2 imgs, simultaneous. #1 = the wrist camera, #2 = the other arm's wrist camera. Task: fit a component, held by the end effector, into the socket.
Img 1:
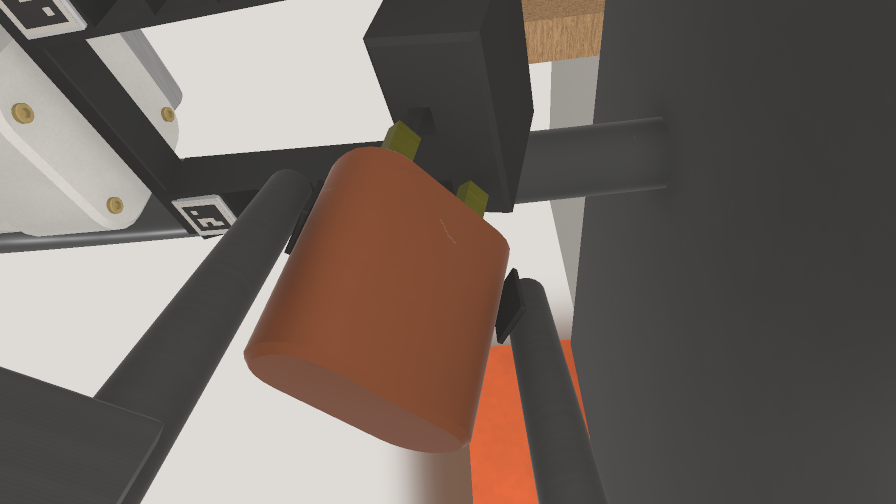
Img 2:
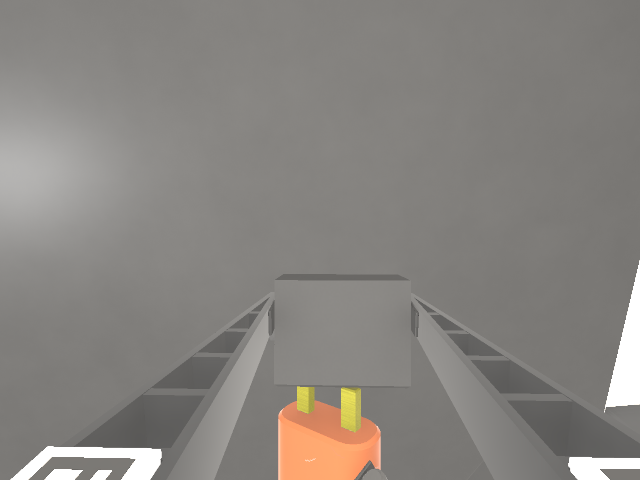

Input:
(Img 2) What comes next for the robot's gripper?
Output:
Twist the component 35° clockwise, as seen from its tail end. Move the component 0.20 cm closer to the camera. Then guide it straight in.
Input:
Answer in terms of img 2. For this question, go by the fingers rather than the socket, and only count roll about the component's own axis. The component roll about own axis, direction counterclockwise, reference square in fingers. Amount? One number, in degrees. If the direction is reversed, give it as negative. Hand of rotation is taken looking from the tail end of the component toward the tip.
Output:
-19
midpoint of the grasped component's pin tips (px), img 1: [441, 161]
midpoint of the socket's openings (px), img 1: [433, 158]
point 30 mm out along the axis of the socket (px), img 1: [398, 263]
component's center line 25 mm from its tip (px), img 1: [413, 247]
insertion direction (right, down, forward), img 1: [0.23, -0.80, 0.56]
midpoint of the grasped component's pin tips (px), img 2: [327, 380]
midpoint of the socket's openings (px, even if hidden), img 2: [327, 379]
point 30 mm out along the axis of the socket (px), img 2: [327, 456]
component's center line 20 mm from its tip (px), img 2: [327, 430]
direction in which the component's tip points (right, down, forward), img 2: [0.00, -1.00, 0.01]
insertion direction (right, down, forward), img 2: [0.00, -1.00, 0.01]
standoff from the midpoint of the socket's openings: 0.10 cm
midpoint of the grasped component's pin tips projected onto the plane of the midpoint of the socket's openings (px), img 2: [327, 377]
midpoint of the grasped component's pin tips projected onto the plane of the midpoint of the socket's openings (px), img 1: [442, 158]
